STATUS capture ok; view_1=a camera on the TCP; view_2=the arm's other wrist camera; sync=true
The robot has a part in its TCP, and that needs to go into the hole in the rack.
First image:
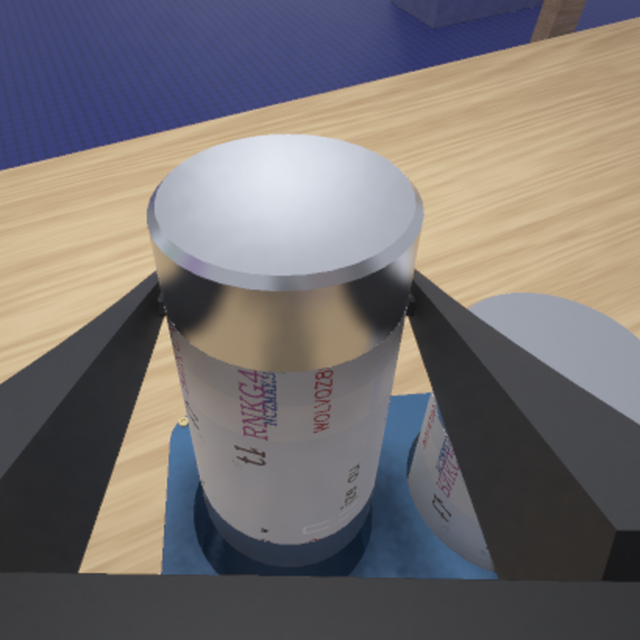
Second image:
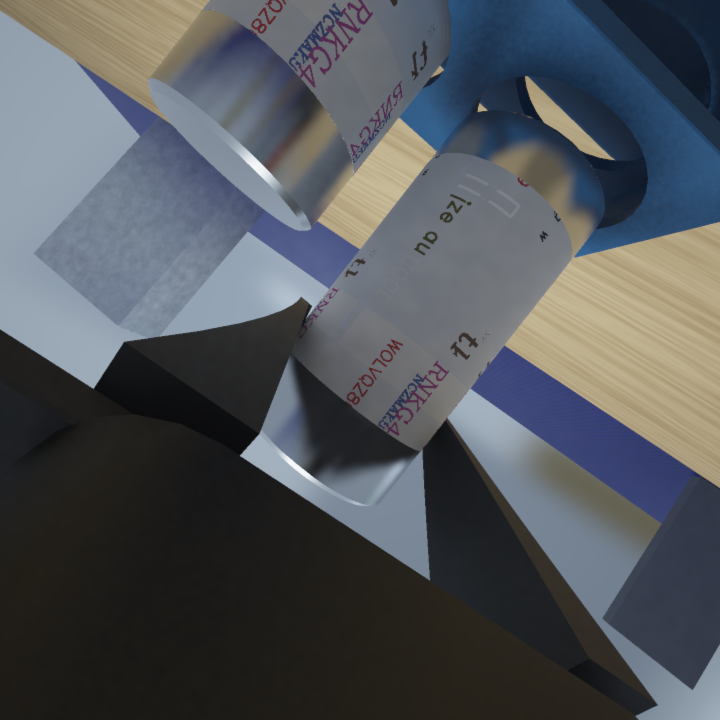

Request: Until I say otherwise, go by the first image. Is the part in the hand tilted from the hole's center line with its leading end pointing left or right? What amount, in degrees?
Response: 0°
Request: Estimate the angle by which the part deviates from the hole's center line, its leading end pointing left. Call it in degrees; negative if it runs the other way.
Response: 0
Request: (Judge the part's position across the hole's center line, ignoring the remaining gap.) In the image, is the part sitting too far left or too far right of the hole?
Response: Right
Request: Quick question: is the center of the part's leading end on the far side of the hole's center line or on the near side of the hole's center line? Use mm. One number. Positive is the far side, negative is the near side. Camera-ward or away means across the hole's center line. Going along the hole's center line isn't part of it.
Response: 5
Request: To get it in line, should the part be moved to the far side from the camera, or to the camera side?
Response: To the camera side, 5 mm.
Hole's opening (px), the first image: (282, 503)
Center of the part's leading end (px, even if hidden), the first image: (287, 481)
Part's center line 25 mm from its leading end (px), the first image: (287, 442)
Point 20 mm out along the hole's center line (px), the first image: (282, 474)
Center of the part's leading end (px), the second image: (523, 179)
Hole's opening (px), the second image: (546, 164)
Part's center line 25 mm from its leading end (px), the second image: (480, 234)
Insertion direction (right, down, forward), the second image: [0.62, -0.78, -0.01]
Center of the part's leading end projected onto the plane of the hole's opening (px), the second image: (533, 165)
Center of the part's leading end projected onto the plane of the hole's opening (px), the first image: (287, 489)
